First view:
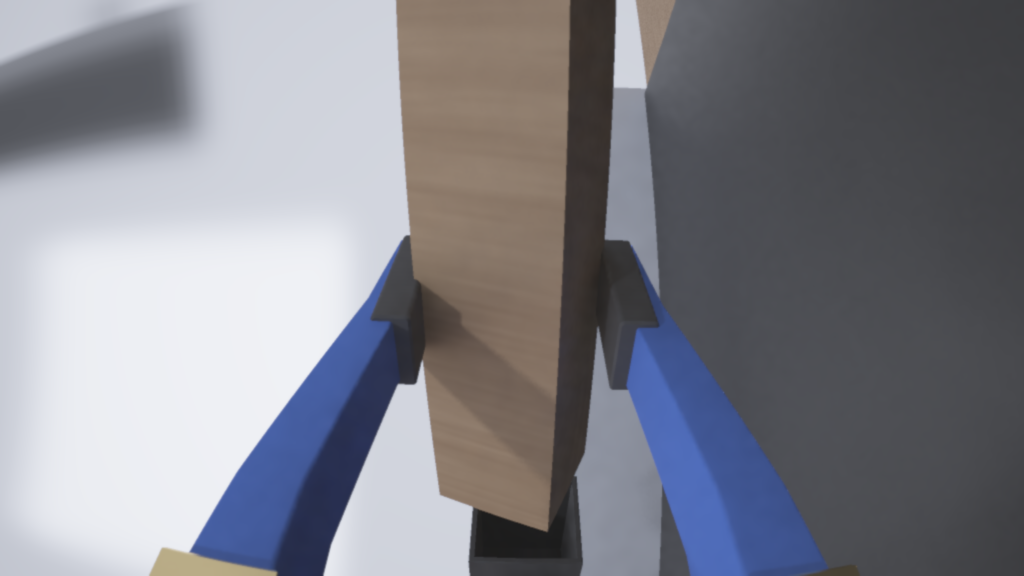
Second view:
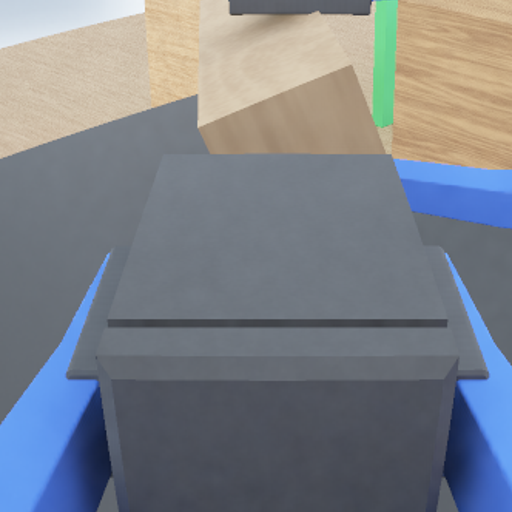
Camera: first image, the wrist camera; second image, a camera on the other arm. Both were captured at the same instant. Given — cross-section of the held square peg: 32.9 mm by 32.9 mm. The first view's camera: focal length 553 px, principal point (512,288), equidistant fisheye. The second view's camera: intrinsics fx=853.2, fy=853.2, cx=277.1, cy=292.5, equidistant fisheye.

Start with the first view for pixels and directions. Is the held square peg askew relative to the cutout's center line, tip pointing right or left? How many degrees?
1 degree right

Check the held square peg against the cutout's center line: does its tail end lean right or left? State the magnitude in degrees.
1 degree left

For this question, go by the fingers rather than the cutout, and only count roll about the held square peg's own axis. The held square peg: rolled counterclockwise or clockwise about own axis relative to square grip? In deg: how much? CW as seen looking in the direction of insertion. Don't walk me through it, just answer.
22 degrees clockwise

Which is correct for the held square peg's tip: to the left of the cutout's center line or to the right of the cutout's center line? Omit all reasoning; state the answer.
left

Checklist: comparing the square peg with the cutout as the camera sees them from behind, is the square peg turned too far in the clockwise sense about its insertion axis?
Yes

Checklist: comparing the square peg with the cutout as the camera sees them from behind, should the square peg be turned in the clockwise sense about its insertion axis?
No

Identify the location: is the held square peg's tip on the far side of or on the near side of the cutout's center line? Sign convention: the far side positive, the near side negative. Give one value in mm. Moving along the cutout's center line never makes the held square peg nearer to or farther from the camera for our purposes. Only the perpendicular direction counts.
-5.7

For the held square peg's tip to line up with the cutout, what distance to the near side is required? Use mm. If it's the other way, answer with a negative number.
-5.7

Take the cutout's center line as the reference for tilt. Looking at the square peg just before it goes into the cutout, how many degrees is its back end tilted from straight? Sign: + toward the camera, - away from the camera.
-5°

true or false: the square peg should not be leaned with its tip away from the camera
false

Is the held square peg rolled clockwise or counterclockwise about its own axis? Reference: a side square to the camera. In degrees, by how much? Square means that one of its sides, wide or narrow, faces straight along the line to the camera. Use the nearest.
23 degrees clockwise
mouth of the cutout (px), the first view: (526,516)
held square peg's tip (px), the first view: (515,474)
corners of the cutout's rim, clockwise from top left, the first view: (479,477), (572,479), (577,558), (474,556)
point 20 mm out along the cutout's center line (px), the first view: (528,483)
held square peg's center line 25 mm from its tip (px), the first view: (515,411)
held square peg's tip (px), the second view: (304,165)
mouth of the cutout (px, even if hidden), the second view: (277,254)
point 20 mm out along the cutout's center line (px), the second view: (277,208)
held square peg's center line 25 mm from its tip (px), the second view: (292,125)
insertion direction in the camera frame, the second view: [0.00, 0.49, -0.87]
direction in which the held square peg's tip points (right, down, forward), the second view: [0.08, 0.51, -0.86]
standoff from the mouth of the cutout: 31.7 mm
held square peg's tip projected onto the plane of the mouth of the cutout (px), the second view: (310,232)
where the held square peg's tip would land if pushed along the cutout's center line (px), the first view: (513,529)
